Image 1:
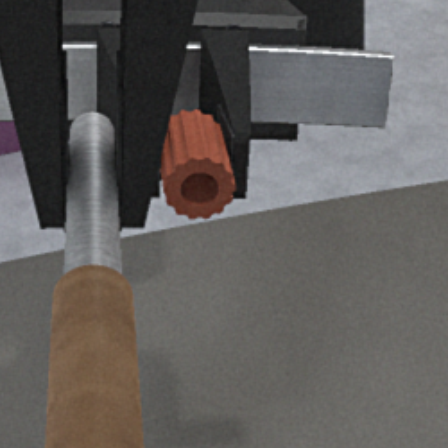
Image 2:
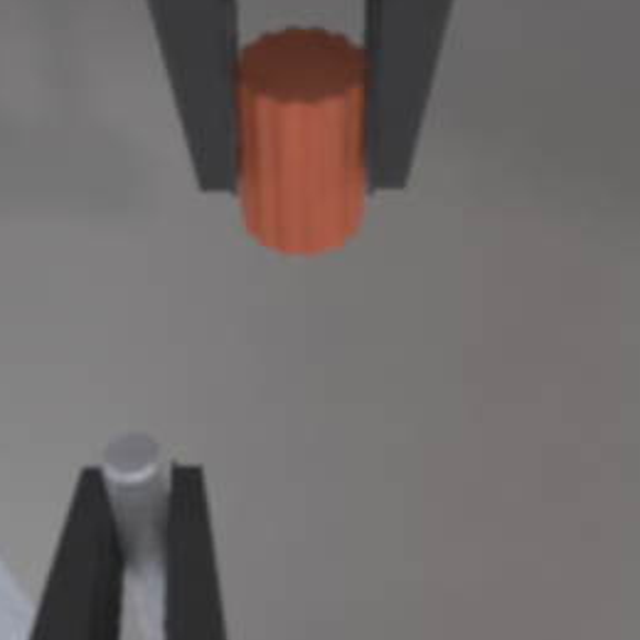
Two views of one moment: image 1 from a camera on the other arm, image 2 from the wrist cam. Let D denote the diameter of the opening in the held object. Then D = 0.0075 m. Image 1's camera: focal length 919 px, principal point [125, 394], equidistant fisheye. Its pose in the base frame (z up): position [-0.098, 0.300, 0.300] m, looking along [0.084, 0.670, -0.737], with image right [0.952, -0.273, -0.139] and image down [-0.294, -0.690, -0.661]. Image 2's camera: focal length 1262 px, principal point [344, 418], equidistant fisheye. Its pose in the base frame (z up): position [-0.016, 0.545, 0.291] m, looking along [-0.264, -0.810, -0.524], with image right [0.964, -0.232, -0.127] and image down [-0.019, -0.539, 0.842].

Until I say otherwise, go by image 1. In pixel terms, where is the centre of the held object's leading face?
[199, 189]

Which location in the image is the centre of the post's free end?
[91, 130]

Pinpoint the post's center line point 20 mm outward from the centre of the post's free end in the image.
[91, 87]

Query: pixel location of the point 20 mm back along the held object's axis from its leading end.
[190, 143]

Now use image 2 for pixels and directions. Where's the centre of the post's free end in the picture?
[130, 454]

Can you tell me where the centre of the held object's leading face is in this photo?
[303, 214]

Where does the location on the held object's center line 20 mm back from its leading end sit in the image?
[301, 78]

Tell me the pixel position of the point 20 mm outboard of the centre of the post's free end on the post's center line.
[107, 336]

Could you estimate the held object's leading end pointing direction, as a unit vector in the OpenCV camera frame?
[-0.01, 0.60, 0.80]

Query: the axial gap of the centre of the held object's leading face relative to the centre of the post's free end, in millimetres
19 mm

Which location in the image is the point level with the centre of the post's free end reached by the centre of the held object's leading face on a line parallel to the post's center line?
[305, 324]

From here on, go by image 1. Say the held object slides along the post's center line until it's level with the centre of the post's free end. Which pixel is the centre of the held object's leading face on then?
[210, 237]

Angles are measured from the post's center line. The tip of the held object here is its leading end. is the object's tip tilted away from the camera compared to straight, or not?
yes

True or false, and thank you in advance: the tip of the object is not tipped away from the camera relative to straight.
False

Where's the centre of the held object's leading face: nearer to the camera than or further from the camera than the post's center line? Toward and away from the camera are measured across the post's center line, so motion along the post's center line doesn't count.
further

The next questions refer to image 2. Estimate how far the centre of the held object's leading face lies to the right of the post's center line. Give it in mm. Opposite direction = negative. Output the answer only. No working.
23

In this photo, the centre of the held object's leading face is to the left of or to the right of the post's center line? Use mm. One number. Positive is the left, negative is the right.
-23
